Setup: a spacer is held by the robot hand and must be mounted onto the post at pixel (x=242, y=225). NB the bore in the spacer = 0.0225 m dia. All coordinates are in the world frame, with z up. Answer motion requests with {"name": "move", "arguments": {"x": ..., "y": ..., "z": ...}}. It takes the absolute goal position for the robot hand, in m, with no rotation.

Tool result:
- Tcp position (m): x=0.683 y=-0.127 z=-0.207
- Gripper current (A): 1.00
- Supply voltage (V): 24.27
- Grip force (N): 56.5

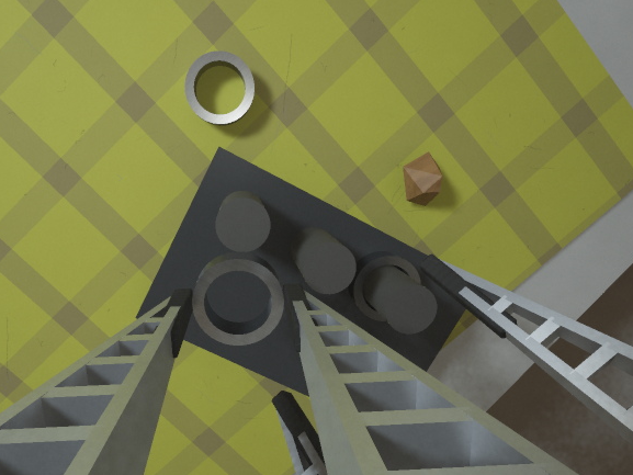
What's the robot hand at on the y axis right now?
-0.127
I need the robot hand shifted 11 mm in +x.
{"name": "move", "arguments": {"x": 0.694, "y": -0.127, "z": -0.207}}
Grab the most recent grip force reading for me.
56.5 N
